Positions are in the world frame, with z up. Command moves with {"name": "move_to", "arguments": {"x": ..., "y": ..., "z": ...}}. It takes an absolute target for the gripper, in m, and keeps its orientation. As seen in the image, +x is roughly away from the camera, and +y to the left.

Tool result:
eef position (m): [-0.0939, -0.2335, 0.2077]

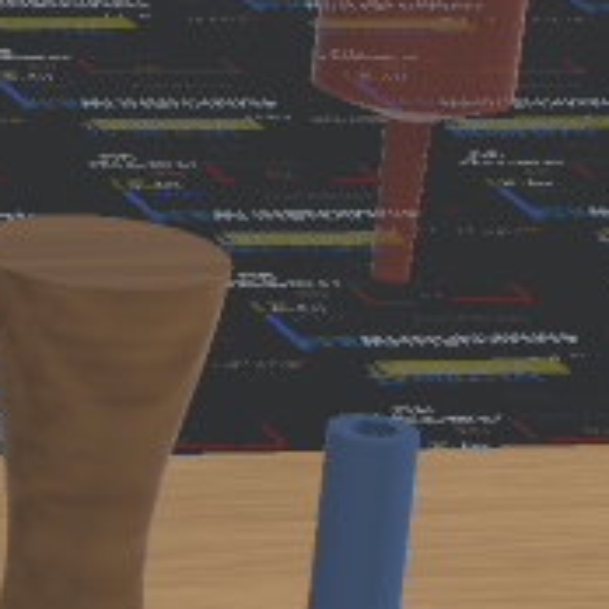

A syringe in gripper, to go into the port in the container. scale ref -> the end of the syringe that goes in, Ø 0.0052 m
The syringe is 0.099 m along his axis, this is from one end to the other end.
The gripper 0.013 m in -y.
{"name": "move_to", "arguments": {"x": -0.0939, "y": -0.2465, "z": 0.2077}}
